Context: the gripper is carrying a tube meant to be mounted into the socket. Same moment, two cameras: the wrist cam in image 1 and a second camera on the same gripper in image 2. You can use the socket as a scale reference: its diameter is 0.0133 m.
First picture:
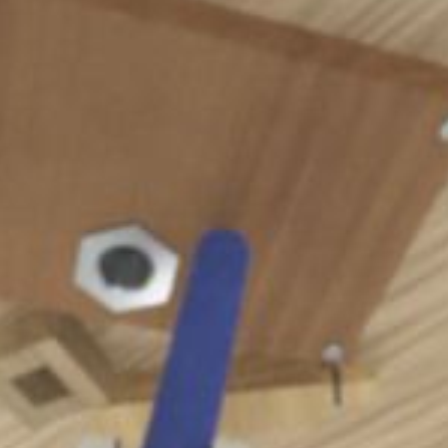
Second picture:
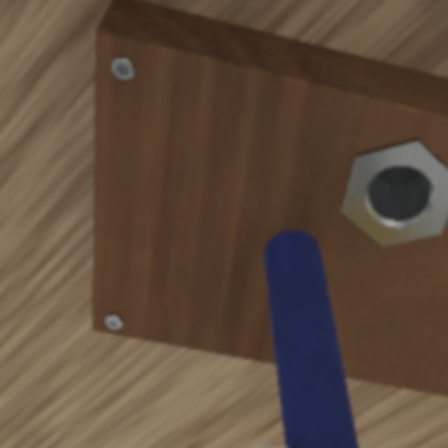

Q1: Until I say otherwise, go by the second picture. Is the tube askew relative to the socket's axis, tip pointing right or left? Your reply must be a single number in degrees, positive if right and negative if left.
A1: -9
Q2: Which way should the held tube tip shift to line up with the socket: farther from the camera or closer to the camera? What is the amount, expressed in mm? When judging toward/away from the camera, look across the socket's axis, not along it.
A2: Closer, 11 mm
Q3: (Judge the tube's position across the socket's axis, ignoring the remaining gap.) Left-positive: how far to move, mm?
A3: -23 mm
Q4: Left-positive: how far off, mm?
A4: 23 mm
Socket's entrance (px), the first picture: (125, 270)
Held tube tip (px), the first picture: (223, 252)
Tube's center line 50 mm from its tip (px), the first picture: (186, 409)
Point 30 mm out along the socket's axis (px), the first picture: (116, 354)
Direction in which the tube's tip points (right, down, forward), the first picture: [0.17, -0.73, 0.66]
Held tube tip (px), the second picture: (292, 254)
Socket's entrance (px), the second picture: (399, 197)
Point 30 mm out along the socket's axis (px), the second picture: (402, 284)
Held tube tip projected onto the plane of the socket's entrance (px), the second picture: (294, 236)
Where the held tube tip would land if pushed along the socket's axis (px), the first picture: (222, 235)
